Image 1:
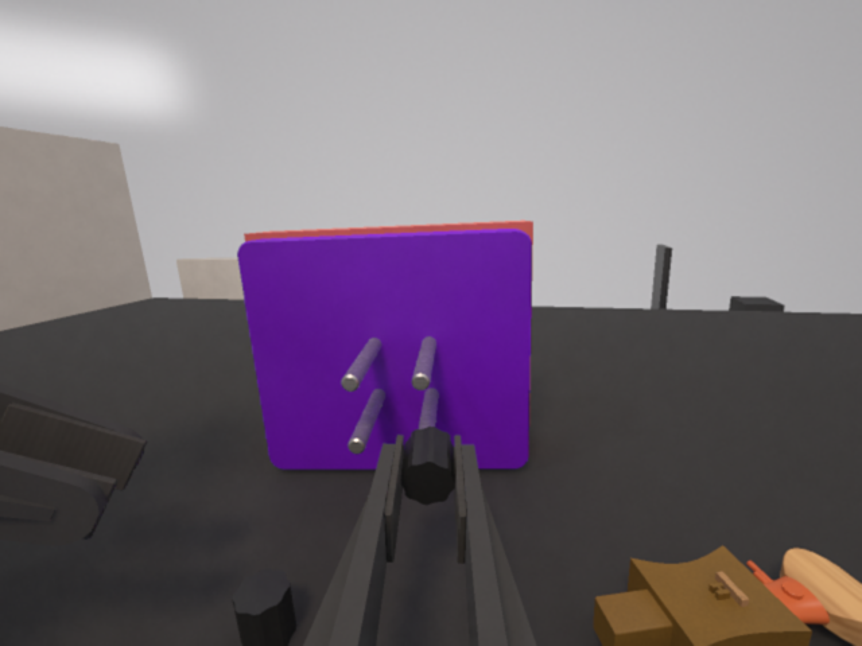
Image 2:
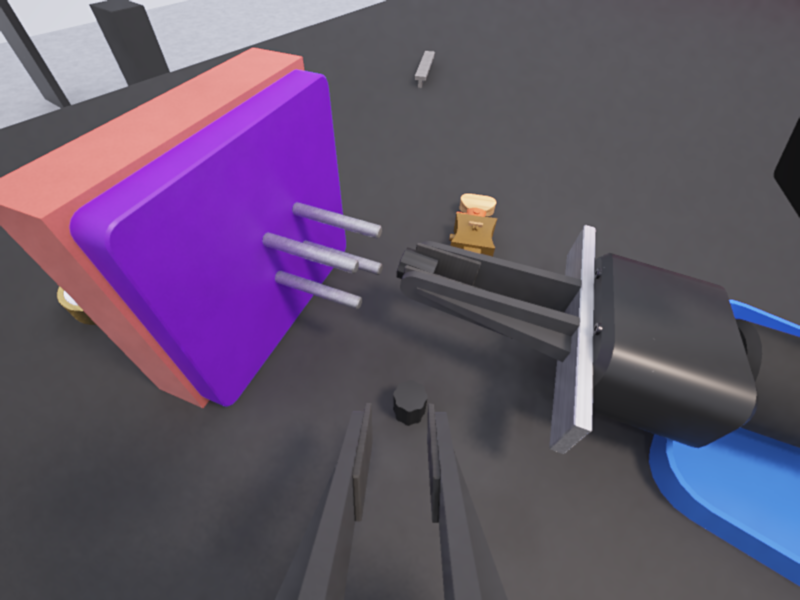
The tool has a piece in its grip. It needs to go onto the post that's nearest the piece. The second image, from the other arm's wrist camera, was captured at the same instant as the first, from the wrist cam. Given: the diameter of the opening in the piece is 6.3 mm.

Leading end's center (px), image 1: [429, 446]
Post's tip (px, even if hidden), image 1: [424, 447]
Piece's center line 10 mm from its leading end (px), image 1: [428, 467]
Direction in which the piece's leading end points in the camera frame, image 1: [0.03, -0.37, 0.93]
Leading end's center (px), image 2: [401, 262]
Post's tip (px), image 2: [380, 269]
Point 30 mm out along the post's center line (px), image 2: [437, 287]
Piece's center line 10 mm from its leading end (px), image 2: [421, 269]
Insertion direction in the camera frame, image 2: [-0.93, -0.30, 0.22]
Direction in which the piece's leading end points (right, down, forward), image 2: [-0.93, -0.35, 0.11]
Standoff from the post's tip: 10.0 mm
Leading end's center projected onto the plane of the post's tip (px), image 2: [382, 256]
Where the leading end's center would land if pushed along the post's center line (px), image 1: [431, 430]
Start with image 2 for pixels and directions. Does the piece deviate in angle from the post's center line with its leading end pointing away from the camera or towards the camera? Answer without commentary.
Towards
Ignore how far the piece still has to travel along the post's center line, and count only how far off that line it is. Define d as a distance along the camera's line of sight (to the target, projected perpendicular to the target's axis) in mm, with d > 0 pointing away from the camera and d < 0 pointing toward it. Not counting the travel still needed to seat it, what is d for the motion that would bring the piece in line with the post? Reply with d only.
2.8
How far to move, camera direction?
2.8 mm away from the camera.
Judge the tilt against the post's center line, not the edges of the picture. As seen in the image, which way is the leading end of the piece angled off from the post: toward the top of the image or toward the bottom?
top
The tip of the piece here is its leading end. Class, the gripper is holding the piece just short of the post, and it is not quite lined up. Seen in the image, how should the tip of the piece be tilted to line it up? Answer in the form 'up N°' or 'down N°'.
down 3.5°
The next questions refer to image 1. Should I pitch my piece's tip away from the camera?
Yes.
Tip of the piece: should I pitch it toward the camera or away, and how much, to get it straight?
Away, 6.6°
